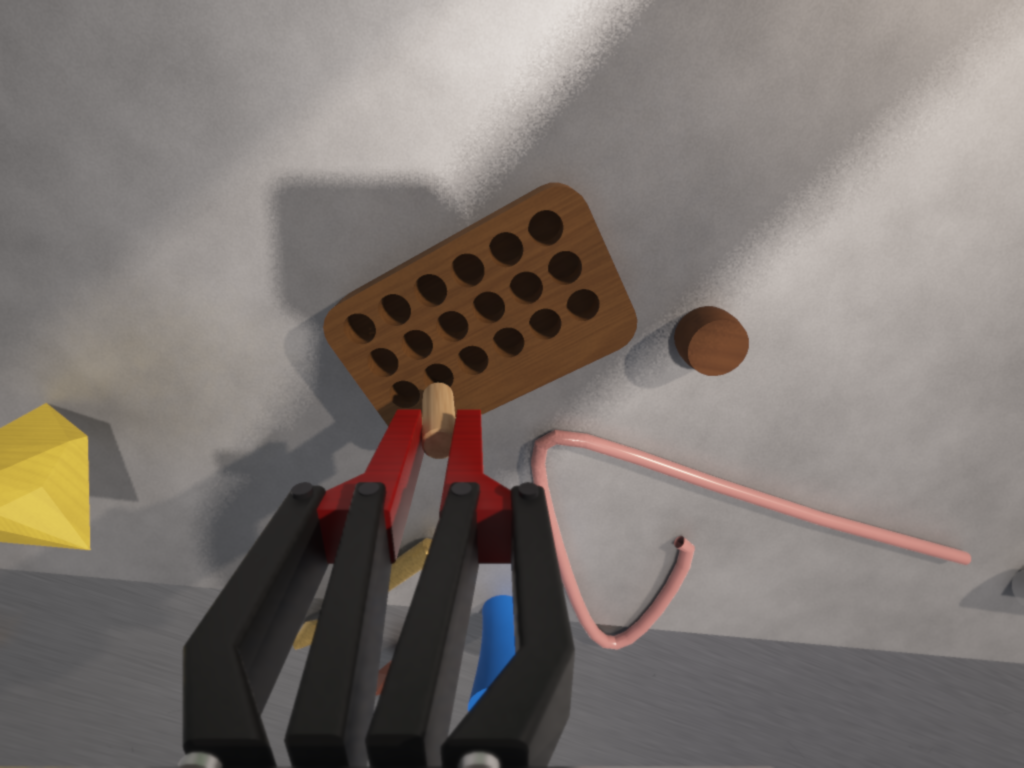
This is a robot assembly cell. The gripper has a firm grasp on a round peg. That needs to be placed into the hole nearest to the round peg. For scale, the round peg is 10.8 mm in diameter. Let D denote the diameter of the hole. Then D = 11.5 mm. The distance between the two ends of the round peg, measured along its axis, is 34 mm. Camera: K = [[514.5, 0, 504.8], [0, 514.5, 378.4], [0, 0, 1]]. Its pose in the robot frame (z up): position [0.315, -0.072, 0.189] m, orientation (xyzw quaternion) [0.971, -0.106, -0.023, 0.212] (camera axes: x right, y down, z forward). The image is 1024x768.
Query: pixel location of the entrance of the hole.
(438, 377)
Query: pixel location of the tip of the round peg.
(438, 395)
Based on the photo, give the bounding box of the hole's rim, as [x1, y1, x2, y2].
[422, 363, 453, 391]
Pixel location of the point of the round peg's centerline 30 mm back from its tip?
(439, 438)
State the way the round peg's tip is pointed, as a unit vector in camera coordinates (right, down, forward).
[-0.13, -0.41, 0.90]
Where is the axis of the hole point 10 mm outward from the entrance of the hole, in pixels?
(434, 389)
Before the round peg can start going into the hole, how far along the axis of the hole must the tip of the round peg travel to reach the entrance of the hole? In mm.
6.6 mm
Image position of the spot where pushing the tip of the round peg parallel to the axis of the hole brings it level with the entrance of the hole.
(440, 387)
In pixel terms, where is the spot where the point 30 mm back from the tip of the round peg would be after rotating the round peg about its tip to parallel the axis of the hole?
(426, 439)
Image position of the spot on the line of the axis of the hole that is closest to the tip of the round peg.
(435, 385)
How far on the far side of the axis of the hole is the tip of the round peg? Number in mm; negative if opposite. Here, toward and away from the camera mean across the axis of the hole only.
3.6
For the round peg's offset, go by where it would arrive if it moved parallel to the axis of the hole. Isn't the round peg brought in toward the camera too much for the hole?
No
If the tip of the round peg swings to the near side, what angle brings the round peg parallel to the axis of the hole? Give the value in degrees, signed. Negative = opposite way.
2
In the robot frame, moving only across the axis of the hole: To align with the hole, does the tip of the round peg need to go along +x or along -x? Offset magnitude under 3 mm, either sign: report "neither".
neither
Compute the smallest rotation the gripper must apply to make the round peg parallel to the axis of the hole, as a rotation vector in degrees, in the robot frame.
[-1, -8, 0]
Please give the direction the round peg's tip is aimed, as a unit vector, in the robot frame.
[-0.13, 0.02, -0.99]
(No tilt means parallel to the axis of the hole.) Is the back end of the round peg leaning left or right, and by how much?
Right, 7°
